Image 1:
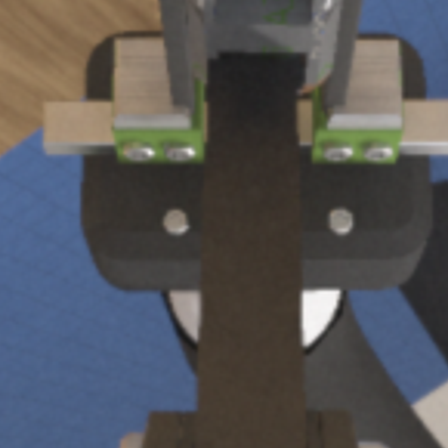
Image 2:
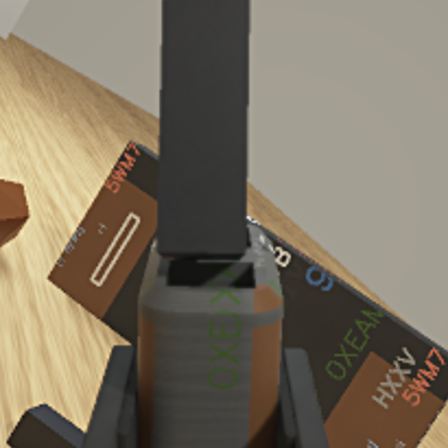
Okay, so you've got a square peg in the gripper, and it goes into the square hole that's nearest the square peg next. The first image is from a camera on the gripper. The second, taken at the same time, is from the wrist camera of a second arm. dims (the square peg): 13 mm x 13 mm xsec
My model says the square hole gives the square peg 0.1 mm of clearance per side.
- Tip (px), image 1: (252, 86)
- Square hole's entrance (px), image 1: (262, 71)
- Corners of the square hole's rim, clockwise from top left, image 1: (216, 51), (308, 52), (304, 90), (218, 89)
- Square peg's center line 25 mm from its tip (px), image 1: (251, 219)
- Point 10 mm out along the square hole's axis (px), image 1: (262, 133)
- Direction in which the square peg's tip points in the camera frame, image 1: [-0.03, -0.80, 0.60]
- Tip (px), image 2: (201, 258)
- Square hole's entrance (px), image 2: (211, 273)
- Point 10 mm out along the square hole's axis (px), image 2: (213, 209)
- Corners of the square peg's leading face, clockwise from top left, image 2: (160, 256), (241, 257), (239, 260), (164, 259)
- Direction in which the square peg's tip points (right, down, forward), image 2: [-0.01, 1.00, -0.09]
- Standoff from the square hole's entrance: 2 mm
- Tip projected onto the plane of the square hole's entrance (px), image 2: (201, 273)
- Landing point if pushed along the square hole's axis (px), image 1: (252, 72)

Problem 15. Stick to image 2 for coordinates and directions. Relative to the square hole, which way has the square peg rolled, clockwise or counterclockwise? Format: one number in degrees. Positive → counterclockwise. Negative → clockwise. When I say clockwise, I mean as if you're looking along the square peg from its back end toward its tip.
0

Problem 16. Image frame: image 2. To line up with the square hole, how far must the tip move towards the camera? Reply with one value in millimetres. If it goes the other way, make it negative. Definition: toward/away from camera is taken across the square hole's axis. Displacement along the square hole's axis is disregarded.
0

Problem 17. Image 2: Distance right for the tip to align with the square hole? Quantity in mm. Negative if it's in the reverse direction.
1

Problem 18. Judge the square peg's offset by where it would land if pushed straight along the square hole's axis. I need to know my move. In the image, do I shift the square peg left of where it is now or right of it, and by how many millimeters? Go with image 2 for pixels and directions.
Right of it, 1 mm

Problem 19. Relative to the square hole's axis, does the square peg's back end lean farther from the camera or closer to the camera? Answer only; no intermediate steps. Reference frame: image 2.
Farther

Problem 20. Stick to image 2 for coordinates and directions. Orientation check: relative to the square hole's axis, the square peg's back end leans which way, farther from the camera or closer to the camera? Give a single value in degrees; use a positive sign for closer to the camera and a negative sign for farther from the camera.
-19
